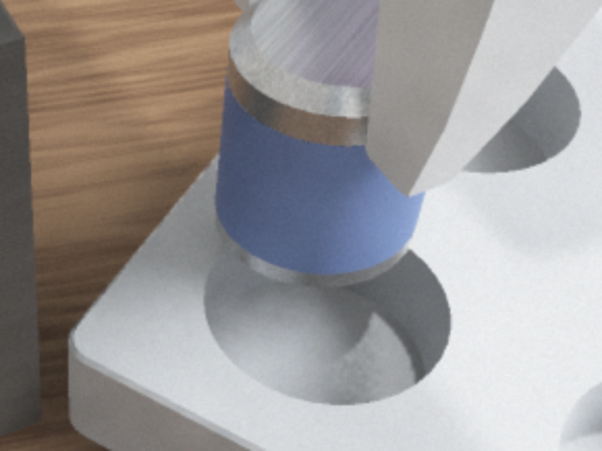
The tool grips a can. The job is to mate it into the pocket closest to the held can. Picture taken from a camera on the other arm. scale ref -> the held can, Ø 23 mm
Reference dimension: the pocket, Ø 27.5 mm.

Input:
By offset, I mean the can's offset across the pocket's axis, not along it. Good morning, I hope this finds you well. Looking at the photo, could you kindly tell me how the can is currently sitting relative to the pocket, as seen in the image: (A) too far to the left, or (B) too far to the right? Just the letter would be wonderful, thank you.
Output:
A
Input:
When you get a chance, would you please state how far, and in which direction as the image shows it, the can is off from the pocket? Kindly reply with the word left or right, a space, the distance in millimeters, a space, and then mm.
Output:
left 3.7 mm
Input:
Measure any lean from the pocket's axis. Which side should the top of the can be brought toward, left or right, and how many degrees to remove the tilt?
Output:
Right, 2°
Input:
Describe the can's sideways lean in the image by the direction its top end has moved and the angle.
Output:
Left, 2°
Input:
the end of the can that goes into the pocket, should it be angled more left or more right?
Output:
left
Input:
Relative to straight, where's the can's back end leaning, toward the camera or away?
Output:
It's leaning away from the camera.
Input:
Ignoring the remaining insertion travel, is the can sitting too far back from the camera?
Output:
Yes.
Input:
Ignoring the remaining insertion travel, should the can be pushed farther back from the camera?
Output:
No.
